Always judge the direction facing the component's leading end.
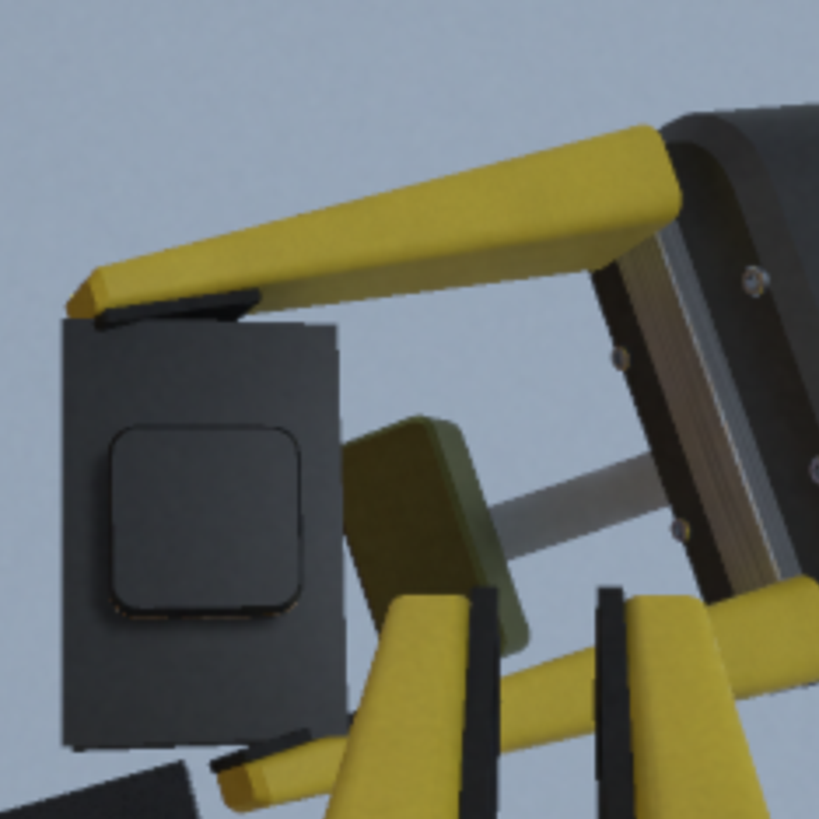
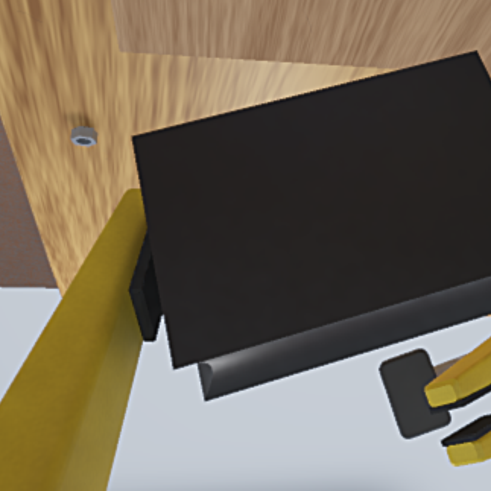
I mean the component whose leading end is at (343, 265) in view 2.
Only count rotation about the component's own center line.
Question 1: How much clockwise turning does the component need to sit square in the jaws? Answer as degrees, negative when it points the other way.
-17
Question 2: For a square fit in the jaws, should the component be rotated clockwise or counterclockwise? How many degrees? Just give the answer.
counterclockwise, 17 deg
